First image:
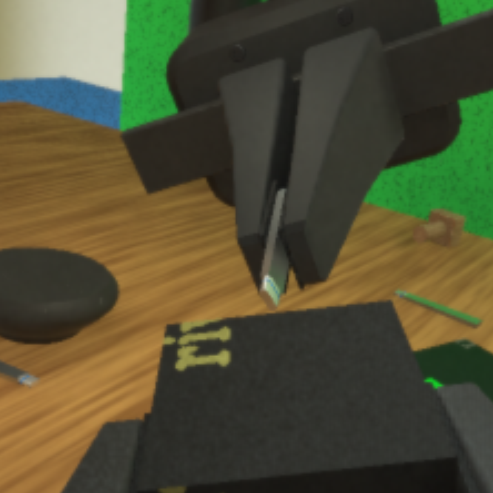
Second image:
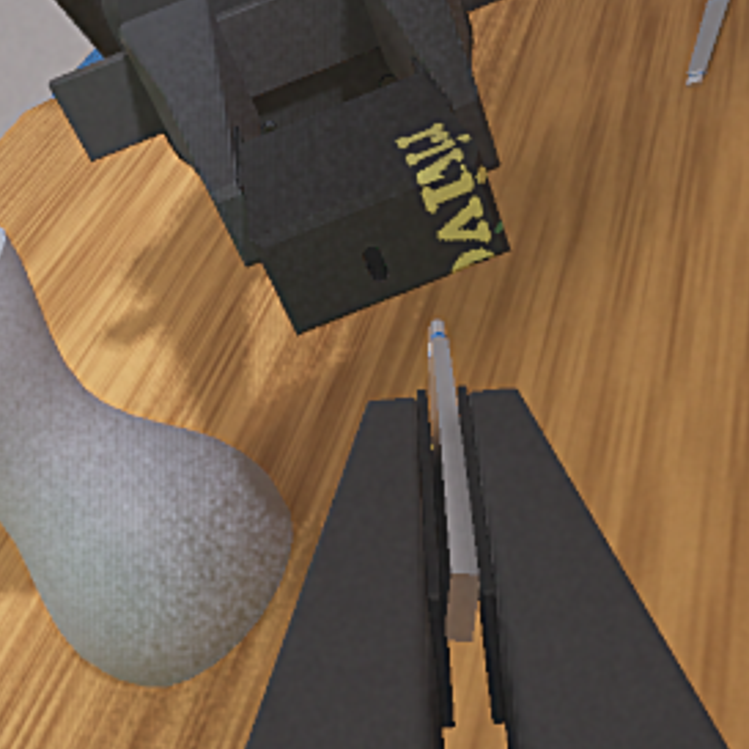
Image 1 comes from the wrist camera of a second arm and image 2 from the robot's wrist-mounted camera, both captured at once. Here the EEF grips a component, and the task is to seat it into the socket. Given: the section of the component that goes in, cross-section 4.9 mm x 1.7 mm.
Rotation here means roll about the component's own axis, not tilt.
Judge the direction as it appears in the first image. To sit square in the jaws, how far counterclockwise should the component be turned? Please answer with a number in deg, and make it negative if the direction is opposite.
-9

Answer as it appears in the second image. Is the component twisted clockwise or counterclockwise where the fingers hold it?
clockwise

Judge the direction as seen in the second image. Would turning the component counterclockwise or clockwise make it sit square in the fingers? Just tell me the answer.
counterclockwise

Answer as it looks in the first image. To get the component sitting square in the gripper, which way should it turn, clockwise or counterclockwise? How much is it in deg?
9 deg clockwise
